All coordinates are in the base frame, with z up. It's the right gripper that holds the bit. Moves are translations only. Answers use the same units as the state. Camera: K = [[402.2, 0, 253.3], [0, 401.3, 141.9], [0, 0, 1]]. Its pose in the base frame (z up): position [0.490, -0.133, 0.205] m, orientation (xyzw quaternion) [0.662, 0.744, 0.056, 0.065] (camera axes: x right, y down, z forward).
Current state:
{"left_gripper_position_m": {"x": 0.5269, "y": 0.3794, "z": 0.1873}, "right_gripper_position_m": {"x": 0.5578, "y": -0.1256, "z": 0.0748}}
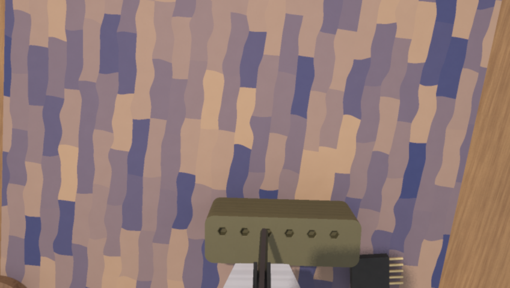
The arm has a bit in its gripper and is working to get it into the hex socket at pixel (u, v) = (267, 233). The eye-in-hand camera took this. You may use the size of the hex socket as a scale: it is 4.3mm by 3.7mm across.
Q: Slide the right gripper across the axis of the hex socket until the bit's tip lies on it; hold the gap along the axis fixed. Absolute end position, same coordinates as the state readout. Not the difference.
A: {"x": 0.5633, "y": -0.1236, "z": 0.0748}
